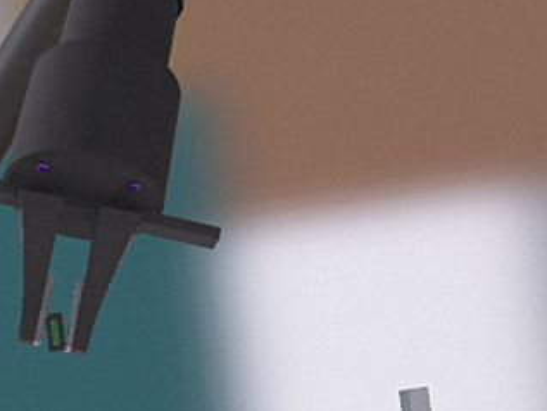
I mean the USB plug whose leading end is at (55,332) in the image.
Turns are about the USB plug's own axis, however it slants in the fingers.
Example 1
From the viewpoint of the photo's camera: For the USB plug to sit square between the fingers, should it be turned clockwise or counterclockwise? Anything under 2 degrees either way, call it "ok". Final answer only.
Clockwise
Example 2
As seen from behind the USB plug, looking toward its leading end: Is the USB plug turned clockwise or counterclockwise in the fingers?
Clockwise
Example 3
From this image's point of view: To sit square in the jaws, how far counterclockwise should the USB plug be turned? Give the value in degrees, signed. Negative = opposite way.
-18
